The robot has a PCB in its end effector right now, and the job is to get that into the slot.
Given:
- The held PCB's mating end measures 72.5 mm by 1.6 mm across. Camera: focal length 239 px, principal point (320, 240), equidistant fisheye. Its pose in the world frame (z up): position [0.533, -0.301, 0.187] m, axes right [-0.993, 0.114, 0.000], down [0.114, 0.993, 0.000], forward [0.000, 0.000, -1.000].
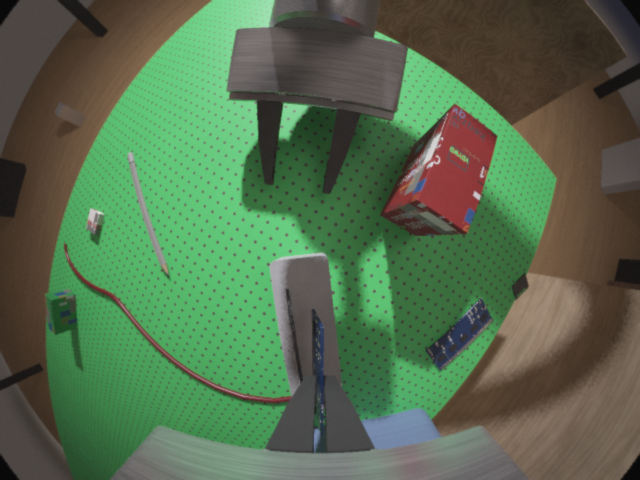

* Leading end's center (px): (313, 361)
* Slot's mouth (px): (294, 340)
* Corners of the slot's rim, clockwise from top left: (285, 290), (288, 290), (303, 382), (300, 383)
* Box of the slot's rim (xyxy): [285, 290, 303, 383]
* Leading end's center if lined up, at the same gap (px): (292, 349)
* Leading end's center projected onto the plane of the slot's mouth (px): (313, 352)
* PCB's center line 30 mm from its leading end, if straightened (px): (311, 388)

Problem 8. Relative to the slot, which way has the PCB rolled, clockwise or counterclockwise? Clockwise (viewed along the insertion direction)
Clockwise

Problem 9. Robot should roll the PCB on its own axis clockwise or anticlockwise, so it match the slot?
anticlockwise

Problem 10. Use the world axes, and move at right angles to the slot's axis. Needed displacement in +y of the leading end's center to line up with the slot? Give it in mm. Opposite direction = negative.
-10.3

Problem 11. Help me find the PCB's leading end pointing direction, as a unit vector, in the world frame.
[0.16, -0.01, -0.99]

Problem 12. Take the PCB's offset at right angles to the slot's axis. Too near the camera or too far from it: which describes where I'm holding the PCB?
Too far from it.

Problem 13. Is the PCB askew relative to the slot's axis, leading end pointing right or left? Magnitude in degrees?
Left, 9.2 deg

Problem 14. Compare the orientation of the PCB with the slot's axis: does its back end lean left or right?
Right

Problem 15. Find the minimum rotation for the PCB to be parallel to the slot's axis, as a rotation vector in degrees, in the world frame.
[1, 9, 0]

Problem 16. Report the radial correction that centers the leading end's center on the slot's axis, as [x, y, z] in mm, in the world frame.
[12.1, -10.3, 0.0]
